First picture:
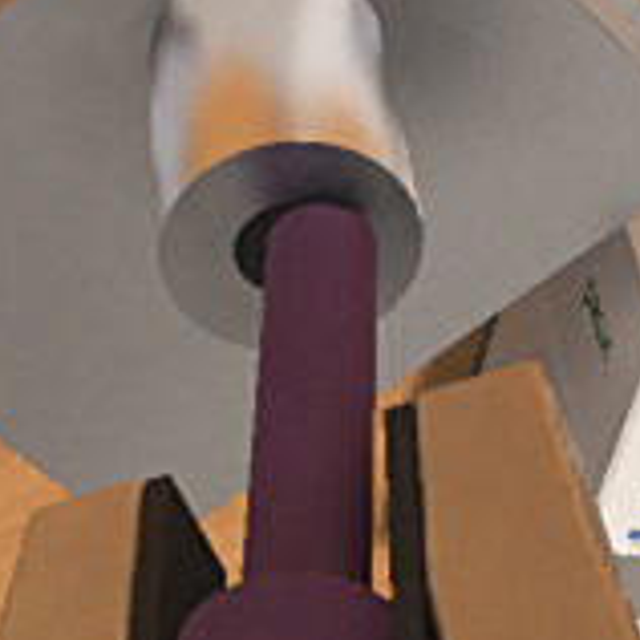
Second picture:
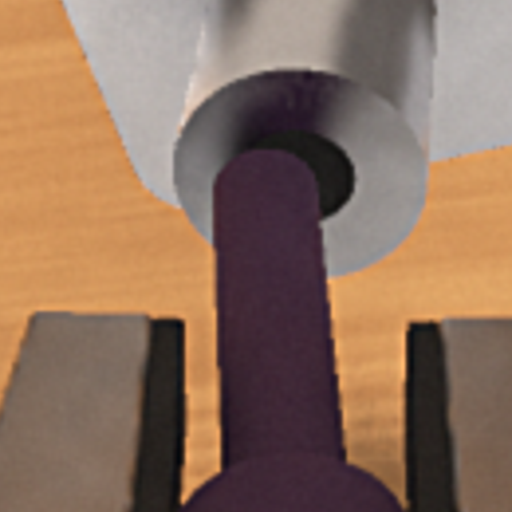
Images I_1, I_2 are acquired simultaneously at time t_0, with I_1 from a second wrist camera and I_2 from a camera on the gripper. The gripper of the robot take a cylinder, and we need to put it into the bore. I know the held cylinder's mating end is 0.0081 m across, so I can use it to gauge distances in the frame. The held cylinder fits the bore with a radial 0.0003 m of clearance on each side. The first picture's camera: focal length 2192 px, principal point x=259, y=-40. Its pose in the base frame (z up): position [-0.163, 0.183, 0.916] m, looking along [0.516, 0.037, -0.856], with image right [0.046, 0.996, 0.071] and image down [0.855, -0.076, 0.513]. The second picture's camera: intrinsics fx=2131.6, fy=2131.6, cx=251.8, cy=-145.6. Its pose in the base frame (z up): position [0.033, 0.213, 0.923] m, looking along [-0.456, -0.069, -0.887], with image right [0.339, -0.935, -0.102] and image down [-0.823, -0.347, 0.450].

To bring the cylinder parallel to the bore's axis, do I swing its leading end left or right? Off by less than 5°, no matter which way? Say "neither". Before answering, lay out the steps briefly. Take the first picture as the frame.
Leading end at x=322, y=246
30 mm back along its center line: x=307, y=570
If it were straight, that would be at x=369, y=551
The difference has a component of 64.5 px left
At about 16.21 px/mm, that's 64.5 / 16.21 = 4.0 mm
Its back end leans asin(4.0 / 30) = 8° that way, so its leading end points right
=> Left
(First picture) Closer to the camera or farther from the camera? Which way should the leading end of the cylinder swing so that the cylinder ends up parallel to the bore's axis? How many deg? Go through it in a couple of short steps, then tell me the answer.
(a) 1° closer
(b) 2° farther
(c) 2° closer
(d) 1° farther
If it were straight, the cylinder would be seen about 39° from end-on
It's seen about 41° from end-on
Its back end leans 41 - 39 = 2° farther from the camera, so its leading end points closer to the camera
=> b
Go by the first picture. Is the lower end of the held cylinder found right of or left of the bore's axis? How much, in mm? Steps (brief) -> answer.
Leading end at x=322, y=246, bore at x=291, y=249
Gap along the axis ≈ 1.6 mm
Pushed straight in, it lands at x=320, y=233
Its miss has a component of 31.3 px right
Scale that way ≈ 13.52 px/mm
Offset = 31.3 / 13.52 = 2.3 mm
=> 2.3 mm right
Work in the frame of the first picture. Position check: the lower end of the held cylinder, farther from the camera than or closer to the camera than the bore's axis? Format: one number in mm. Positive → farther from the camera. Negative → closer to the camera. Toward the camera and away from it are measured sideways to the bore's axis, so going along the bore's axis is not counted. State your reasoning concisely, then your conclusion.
The first picture: leading end at x=322, y=246, bore at x=291, y=249
The second picture: leading end at x=264, y=192, bore at x=299, y=177
Let g be the gap along the axis, d the offset away from the first picture's camera, and s the offset to the right in the first picture
s ≈ 2.3 mm
In the first picture it looks 0.1 mm out along the axis: 0.63 g + 0.78 d - 0.01 s = 0.1
In the second picture it looks 1.5 mm out along the axis: 0.58 g - 0.8 d - 0.13 s = 1.5
Solving: g = 1.6 mm, d = -1.1 mm
=> -1.1
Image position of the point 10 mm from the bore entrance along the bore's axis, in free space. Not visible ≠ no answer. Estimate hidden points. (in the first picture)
x=303, y=338
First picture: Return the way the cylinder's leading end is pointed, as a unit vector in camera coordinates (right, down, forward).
[0.06, -0.56, 0.83]
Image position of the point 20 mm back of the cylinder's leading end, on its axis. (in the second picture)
x=277, y=366
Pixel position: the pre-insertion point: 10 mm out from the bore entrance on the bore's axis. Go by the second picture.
x=288, y=257
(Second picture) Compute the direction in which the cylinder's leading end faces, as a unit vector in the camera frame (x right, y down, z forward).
[-0.04, -0.45, 0.89]
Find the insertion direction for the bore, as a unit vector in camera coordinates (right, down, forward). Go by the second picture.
[0.10, -0.45, 0.89]
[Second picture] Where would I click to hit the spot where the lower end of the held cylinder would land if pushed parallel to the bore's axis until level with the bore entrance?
x=266, y=180
